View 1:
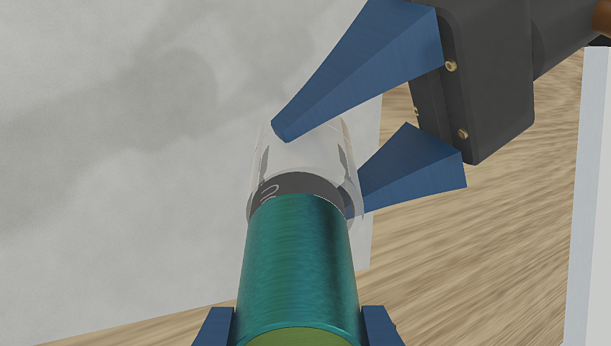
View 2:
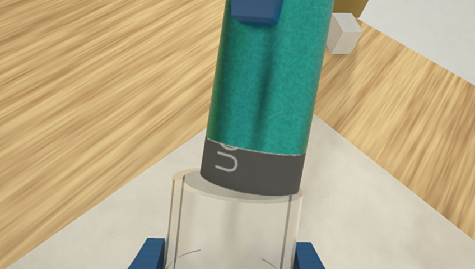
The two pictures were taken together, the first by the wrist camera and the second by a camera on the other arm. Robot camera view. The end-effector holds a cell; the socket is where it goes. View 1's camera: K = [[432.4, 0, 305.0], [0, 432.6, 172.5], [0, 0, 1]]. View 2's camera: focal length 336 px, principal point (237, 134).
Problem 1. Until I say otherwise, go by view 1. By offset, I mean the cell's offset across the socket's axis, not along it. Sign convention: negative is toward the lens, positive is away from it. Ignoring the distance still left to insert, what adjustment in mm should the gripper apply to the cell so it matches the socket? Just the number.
3
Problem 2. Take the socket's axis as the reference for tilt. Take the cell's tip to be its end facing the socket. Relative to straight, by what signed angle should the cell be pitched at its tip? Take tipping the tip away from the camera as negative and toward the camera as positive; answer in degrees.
+3°
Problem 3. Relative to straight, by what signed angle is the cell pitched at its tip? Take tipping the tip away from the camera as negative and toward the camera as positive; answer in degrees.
-3°
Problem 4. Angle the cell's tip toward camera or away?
toward
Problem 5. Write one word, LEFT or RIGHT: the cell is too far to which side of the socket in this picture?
LEFT
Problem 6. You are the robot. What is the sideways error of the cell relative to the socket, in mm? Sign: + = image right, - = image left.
-3 mm
